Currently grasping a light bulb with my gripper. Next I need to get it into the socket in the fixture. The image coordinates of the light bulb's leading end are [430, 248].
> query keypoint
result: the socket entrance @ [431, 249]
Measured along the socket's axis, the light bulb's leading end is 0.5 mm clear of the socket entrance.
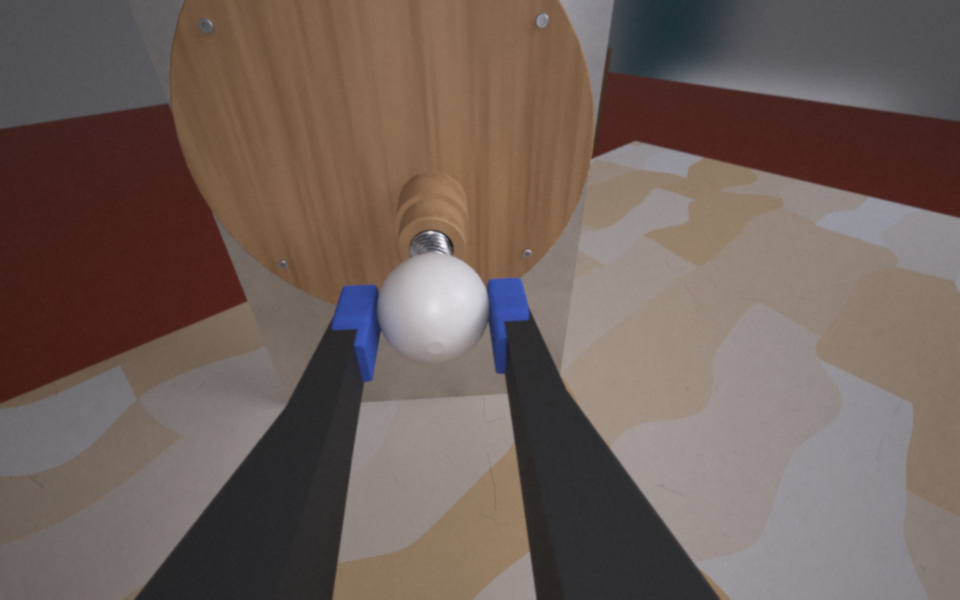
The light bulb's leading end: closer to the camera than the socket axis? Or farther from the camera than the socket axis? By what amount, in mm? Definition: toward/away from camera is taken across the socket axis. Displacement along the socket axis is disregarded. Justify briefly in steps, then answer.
Leading end at [430, 248], socket at [431, 249]
Gap along the axis ≈ 0.5 mm
Pushed straight in, it lands at [430, 247]
Its miss has a component of 2.0 px closer to the camera
Scale that way ≈ 2.6 px/mm
Offset = 2.0 / 2.6 = 0.8 mm
Answer: 0.8 mm closer
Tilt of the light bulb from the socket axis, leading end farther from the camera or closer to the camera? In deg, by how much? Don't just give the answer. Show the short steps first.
If it were straight, the light bulb would be seen about 30° from end-on
It's seen about 32° from end-on
Its tail end leans 32 - 30 = 2° farther from the camera, so its leading end points closer to the camera
Answer: 2° closer
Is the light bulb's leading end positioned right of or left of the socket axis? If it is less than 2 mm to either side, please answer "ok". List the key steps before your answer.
Leading end at [430, 248], socket at [431, 249]
Gap along the axis ≈ 0.5 mm
Pushed straight in, it lands at [430, 247]
Its miss has a component of 1.2 px left
Scale that way ≈ 3.0 px/mm
Offset = 1.2 / 3.0 = 0.4 mm
Answer: ok
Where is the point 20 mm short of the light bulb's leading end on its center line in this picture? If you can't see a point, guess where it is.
[432, 283]
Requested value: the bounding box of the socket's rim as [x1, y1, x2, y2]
[409, 229, 453, 268]
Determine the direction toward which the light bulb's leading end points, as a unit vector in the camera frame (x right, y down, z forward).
[-0.12, -0.62, 0.78]
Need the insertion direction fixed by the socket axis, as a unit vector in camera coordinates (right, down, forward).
[-0.07, -0.59, 0.80]
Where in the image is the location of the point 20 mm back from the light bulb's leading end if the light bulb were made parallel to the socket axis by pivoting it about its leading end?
[429, 281]
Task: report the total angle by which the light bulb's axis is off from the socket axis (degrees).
3
